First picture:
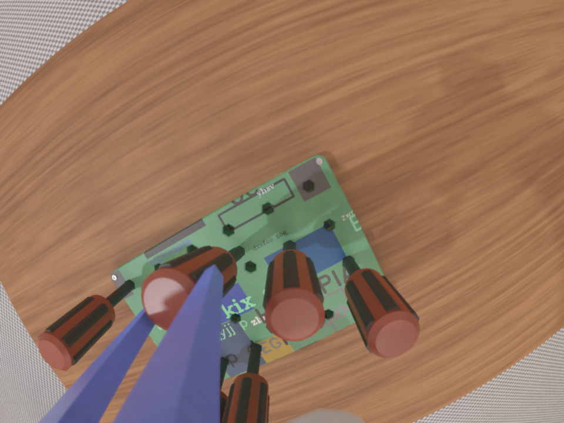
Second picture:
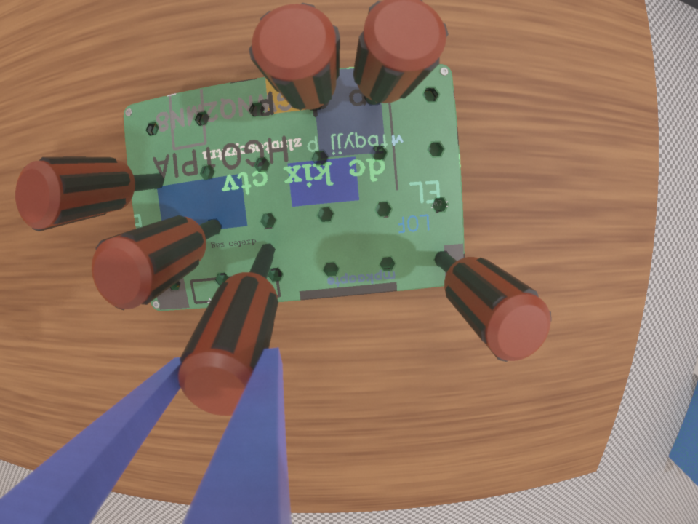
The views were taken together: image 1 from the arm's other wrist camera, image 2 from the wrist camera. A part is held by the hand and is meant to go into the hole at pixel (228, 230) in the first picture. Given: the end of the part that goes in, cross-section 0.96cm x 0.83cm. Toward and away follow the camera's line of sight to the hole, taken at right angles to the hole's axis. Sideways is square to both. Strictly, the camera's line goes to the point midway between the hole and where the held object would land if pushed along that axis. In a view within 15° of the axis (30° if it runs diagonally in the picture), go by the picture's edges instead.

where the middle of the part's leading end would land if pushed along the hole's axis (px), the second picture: (269, 247)
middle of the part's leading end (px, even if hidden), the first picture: (239, 251)
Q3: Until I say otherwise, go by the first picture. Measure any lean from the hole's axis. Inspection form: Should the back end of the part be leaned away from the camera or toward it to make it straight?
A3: The back end should be leaned 3° away from the camera.
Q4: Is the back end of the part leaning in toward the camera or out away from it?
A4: toward
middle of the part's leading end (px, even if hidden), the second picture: (268, 249)
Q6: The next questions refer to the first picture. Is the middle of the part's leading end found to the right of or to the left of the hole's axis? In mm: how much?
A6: 16 mm right
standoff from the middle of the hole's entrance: 7 mm
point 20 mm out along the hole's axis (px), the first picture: (223, 236)
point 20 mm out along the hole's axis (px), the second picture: (269, 284)
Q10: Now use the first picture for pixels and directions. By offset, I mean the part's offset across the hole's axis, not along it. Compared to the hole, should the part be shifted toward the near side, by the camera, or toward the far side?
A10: Toward the near side, 8 mm.
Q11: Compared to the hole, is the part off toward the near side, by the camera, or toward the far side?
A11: Toward the far side, 8 mm.
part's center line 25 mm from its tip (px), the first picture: (231, 257)
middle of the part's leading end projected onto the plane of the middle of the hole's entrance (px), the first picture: (240, 248)
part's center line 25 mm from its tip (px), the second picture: (261, 265)
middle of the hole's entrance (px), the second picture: (275, 274)
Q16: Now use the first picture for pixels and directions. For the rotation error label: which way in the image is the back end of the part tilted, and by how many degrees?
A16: Left, 8°
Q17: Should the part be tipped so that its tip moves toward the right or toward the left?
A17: Its tip should move toward the left.
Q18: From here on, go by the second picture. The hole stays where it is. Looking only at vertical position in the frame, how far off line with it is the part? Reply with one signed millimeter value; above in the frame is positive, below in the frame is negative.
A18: +17 mm
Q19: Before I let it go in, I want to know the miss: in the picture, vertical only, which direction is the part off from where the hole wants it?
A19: Up
